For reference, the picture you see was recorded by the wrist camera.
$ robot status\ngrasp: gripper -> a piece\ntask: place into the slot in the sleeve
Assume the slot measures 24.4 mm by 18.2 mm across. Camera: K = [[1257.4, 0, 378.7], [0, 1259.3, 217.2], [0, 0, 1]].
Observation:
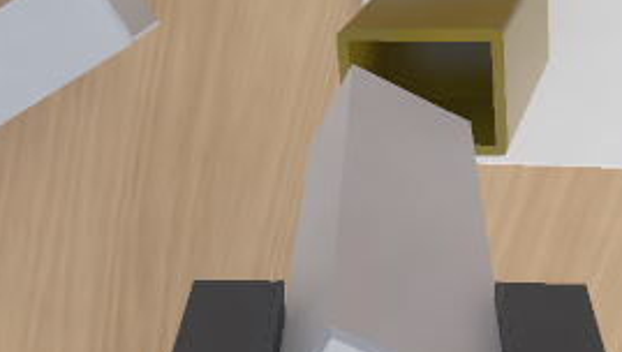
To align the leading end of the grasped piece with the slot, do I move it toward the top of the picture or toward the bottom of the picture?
Up
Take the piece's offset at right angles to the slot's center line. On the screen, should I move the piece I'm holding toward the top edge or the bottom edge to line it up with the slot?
top
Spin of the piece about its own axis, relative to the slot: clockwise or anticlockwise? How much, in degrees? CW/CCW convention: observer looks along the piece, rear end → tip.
Clockwise, 32 degrees
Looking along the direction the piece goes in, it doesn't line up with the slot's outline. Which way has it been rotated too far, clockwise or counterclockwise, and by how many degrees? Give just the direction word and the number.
clockwise 32
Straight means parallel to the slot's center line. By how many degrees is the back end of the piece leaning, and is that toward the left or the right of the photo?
15°, toward the right.
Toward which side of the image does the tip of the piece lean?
Left
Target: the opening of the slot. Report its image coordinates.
(421, 93)
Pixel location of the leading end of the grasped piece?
(390, 130)
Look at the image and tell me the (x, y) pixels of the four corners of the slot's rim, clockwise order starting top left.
(347, 41), (491, 41), (495, 145), (357, 142)
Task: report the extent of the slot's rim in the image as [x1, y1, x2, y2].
[347, 41, 495, 145]
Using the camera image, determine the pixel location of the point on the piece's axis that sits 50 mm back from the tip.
(389, 280)
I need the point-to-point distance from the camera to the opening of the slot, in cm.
21.2 cm
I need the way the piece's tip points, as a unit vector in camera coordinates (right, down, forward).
[0.01, -0.43, 0.90]
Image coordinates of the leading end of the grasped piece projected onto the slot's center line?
(400, 124)
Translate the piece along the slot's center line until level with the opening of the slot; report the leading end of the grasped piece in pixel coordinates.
(411, 99)
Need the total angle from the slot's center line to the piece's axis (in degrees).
15 degrees
